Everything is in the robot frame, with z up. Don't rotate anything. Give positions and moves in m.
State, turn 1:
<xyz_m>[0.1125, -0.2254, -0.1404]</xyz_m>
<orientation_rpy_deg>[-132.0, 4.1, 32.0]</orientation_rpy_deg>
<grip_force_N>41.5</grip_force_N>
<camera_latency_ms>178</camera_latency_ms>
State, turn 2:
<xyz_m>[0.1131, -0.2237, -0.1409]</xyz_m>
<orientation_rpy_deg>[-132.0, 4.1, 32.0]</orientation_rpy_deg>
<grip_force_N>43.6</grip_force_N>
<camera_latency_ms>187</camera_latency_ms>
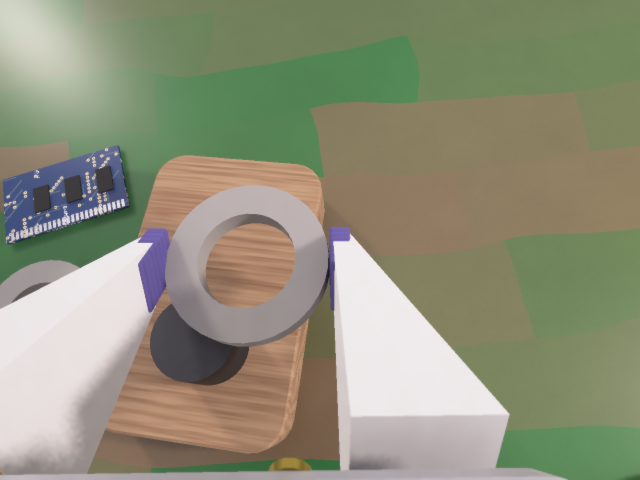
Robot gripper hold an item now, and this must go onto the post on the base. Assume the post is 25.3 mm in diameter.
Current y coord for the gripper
-0.2237 m
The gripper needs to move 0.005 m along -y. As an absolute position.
[0.1131, -0.2287, -0.1409]
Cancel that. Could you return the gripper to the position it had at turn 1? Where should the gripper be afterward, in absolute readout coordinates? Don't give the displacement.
[0.1125, -0.2254, -0.1404]
